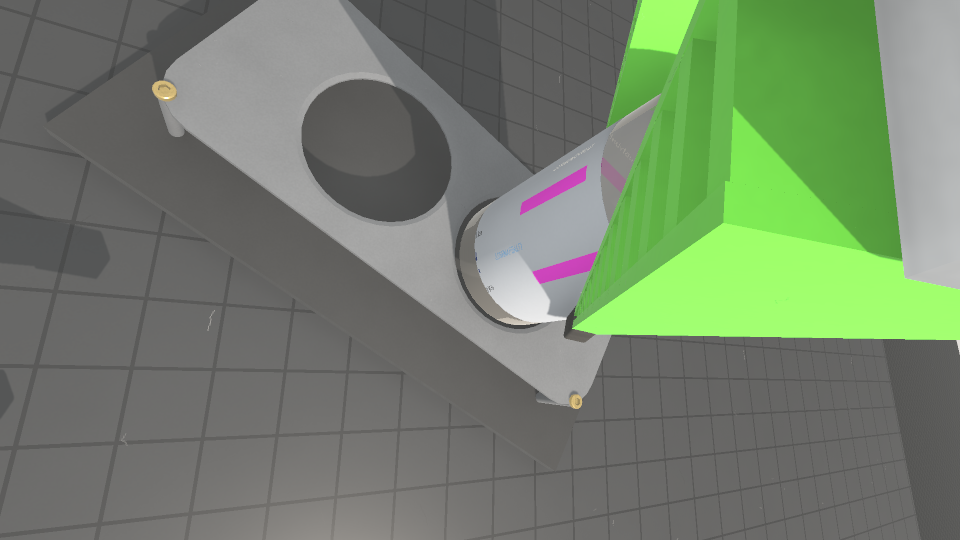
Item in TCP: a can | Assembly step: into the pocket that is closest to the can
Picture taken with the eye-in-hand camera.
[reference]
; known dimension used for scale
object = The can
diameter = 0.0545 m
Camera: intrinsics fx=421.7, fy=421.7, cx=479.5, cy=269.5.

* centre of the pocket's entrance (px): (517, 260)
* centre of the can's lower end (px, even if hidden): (513, 263)
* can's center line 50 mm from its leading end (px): (594, 233)
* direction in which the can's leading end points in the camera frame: [-0.48, 0.19, 0.86]
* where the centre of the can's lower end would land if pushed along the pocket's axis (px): (510, 264)

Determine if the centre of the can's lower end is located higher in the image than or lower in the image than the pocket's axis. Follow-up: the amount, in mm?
lower, 0.4 mm

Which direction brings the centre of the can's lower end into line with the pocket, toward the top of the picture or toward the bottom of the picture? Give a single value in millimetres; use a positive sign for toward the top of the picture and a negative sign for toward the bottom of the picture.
0.4

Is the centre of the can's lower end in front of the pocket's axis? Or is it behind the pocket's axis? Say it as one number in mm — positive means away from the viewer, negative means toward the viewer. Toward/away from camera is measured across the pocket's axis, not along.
-3.9

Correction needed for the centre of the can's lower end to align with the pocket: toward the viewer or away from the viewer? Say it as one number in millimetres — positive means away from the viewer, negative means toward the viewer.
3.9
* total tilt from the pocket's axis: 0.3 degrees
